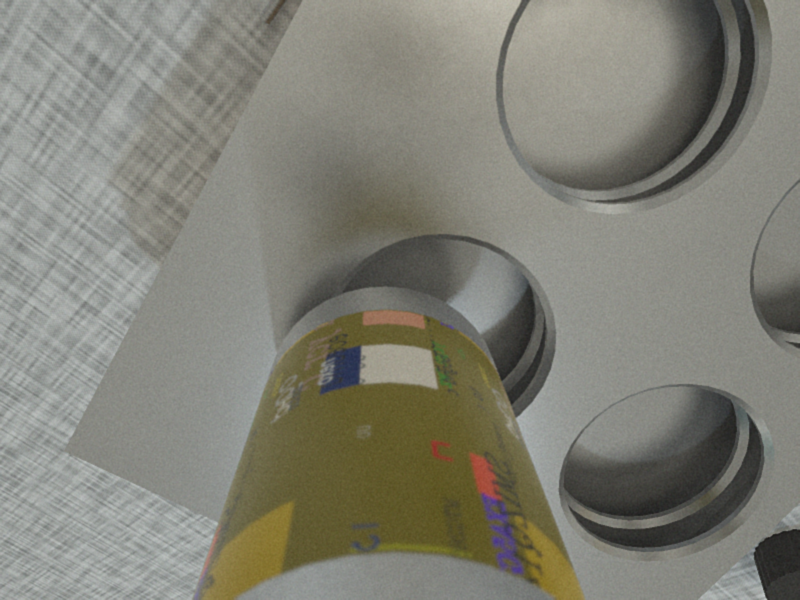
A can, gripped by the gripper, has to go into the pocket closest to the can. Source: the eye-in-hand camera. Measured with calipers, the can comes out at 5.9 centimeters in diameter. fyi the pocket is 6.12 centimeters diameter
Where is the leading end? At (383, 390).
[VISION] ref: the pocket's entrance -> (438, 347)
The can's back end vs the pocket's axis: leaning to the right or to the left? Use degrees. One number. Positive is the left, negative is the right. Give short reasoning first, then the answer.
Leading end at (383, 390)
50 mm back along its center line: (386, 515)
If it were straight, that would be at (382, 522)
The difference has a component of 4.5 px to the right
At about 5.23 px/mm, that's 4.5 / 5.23 = 0.9 mm
Its back end leans asin(0.9 / 50) = 1° that way, so its leading end points to the left
Final answer: -1
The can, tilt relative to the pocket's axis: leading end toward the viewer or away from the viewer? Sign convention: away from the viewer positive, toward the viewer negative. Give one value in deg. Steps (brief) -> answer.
Leading end at (383, 390)
50 mm back along its center line: (386, 515)
If it were straight, that would be at (382, 522)
The difference has a component of 6.6 px toward the viewer
At about 4.2 px/mm, that's 6.6 / 4.2 = 1.6 mm
Its back end leans asin(1.6 / 50) = 2° that way, so its leading end points away from the viewer
Final answer: 2
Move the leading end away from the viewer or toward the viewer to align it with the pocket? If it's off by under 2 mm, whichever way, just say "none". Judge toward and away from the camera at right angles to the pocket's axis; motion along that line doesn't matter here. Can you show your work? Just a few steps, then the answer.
Leading end at (383, 390), pocket at (438, 347)
Gap along the axis ≈ 12.1 mm
Pushed straight in, it lands at (384, 368)
Its miss has a component of 16.9 px away from the viewer
Scale that way ≈ 3.21 px/mm
Offset = 16.9 / 3.21 = 5.3 mm
Final answer: toward
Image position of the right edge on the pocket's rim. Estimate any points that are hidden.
(548, 339)
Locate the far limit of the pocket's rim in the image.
(443, 440)
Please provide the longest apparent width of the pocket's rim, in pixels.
221
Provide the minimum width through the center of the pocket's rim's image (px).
198
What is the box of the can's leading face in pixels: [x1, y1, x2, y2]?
[279, 292, 487, 477]
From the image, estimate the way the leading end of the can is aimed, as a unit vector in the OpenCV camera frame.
[-0.03, -0.35, 0.94]
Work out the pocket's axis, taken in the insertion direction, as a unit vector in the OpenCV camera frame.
[-0.02, -0.38, 0.93]
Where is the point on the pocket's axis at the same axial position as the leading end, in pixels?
(441, 368)
